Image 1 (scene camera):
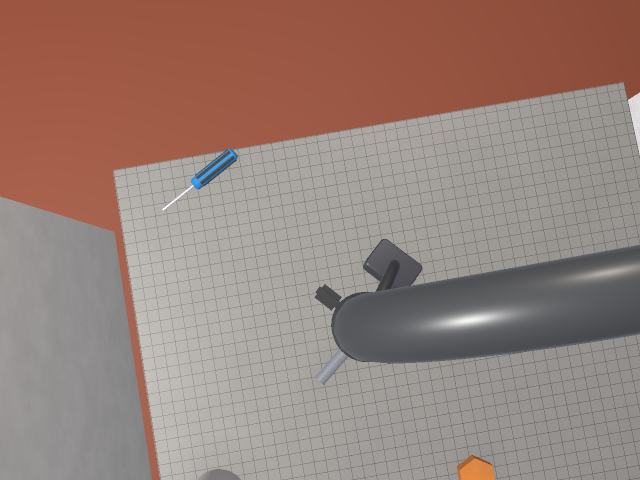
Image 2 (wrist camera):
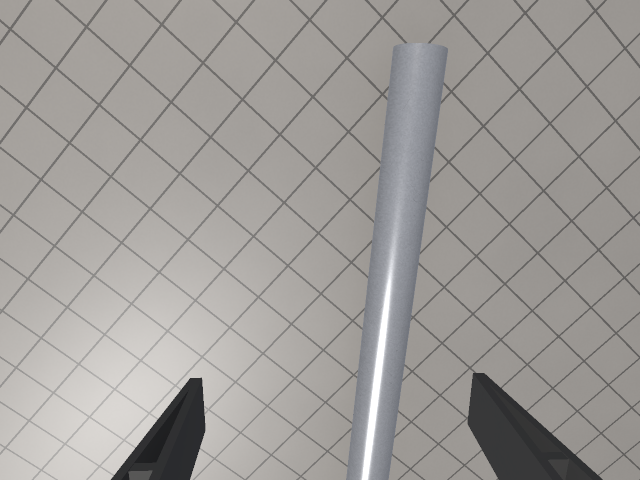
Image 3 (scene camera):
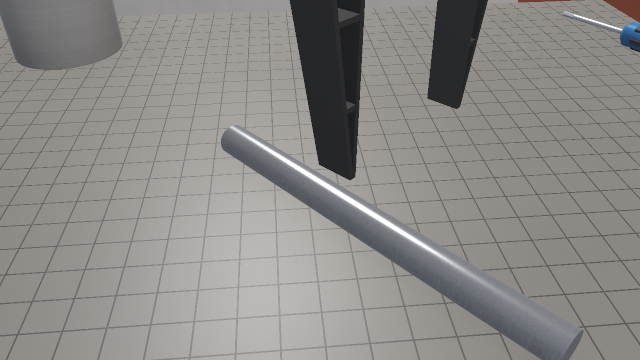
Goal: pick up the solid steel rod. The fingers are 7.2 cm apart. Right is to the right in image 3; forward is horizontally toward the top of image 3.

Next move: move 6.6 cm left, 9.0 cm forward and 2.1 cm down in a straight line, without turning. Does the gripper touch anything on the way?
No
